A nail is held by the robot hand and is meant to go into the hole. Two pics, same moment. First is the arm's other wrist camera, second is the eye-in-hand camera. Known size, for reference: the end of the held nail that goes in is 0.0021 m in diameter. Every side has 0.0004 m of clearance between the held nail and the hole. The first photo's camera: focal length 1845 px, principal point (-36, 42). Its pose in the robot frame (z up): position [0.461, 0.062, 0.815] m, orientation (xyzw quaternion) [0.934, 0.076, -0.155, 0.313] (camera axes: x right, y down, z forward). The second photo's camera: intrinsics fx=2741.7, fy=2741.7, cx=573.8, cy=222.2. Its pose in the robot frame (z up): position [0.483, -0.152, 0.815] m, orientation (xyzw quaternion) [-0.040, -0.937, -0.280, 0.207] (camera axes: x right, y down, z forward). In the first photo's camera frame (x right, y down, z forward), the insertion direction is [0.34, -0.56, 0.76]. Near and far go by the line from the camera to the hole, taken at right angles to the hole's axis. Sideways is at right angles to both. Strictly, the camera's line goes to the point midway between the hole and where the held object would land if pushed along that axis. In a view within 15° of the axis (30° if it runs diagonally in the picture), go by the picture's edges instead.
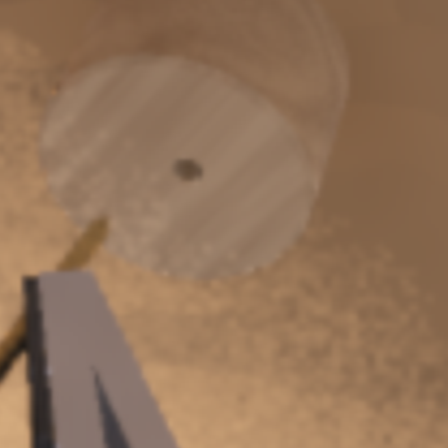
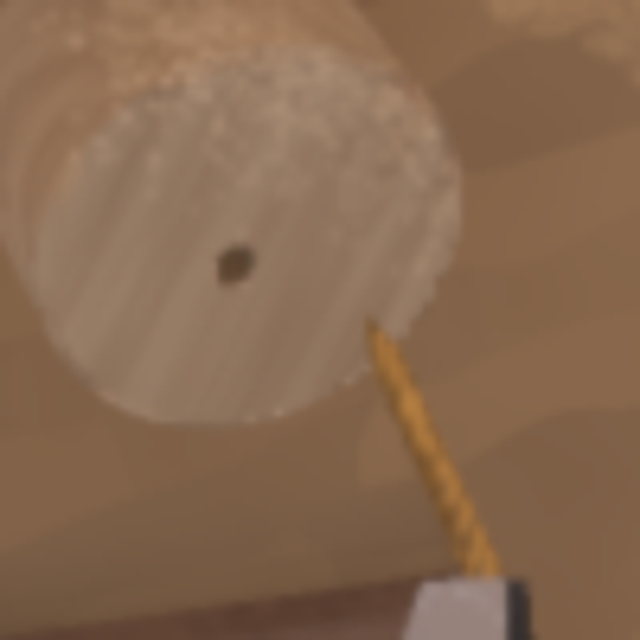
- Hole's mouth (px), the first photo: (187, 171)
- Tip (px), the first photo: (108, 217)
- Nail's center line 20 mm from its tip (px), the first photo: (48, 298)
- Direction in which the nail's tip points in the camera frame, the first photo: [0.33, -0.26, 0.91]
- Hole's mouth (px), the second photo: (235, 268)
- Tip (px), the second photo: (366, 316)
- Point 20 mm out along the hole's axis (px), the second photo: (346, 451)
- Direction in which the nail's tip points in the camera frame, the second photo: [-0.39, -0.75, 0.52]
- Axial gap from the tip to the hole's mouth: 0.009 m
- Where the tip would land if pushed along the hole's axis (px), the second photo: (317, 242)
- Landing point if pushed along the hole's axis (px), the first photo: (132, 161)
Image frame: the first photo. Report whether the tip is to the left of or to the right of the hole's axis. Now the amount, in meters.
0.005 m left
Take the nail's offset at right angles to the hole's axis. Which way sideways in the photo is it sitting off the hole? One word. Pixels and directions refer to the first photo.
left
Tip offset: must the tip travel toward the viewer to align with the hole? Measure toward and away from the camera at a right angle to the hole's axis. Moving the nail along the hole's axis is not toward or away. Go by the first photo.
Yes
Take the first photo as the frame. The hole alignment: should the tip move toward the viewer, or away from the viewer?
Toward
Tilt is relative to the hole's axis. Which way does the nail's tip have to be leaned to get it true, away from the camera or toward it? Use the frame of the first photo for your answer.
Toward
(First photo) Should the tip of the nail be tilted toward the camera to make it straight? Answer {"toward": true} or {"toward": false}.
{"toward": true}
